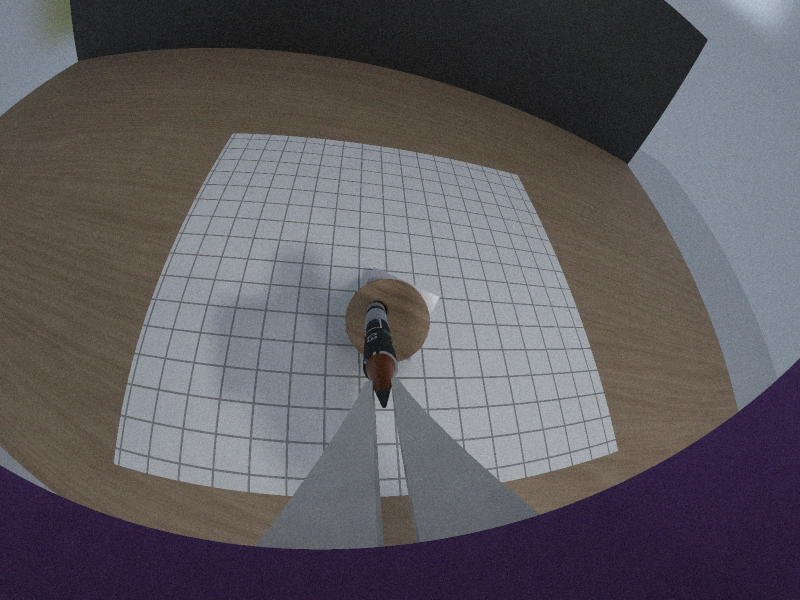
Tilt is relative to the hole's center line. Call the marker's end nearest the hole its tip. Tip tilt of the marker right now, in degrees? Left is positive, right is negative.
+7°

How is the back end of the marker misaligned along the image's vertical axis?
Tilted down

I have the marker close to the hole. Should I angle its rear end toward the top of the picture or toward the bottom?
Top

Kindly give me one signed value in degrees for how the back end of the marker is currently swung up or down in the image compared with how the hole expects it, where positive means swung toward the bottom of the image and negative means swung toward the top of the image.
+6°
